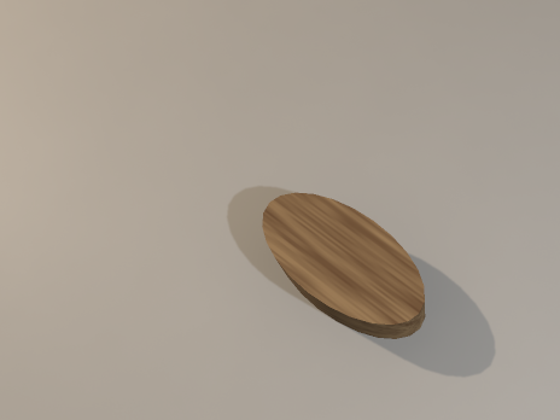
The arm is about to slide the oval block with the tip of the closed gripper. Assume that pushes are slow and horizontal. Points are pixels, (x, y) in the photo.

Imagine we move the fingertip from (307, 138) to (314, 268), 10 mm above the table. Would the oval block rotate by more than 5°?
Yes.
